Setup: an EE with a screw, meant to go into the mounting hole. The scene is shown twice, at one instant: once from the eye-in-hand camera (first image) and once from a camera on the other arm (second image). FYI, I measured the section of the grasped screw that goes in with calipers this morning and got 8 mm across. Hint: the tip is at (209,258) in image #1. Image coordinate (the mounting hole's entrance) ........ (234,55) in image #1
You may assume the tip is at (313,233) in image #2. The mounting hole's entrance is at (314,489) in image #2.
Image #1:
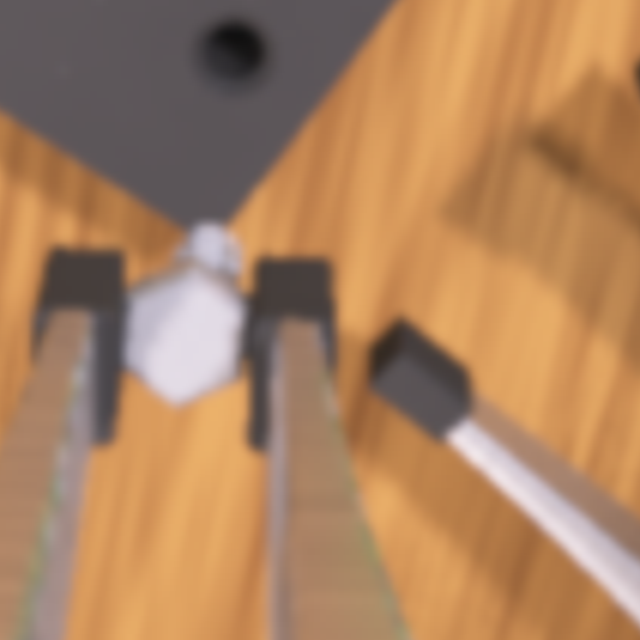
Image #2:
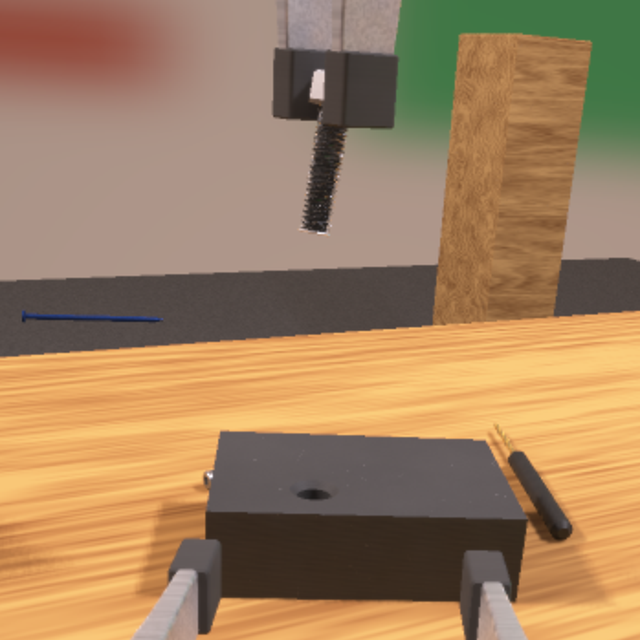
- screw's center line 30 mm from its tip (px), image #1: (188,324)
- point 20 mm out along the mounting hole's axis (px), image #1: (232,101)
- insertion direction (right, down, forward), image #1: [0.00, -0.33, 0.94]
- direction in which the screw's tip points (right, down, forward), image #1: [0.05, -0.14, 0.99]
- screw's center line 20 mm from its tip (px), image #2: (328,147)
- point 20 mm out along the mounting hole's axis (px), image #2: (317,419)
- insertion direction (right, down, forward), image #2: [-0.07, 0.92, 0.38]
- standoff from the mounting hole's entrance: 0.0669 m
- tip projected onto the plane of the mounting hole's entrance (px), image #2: (302,489)
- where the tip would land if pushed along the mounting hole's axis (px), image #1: (220,70)
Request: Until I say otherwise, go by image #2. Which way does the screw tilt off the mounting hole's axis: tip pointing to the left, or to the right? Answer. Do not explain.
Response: left
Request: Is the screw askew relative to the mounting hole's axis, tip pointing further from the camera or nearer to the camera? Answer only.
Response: nearer
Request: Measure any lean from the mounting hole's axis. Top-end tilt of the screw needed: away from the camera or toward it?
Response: The top end needs tilting 9.0° toward the camera.
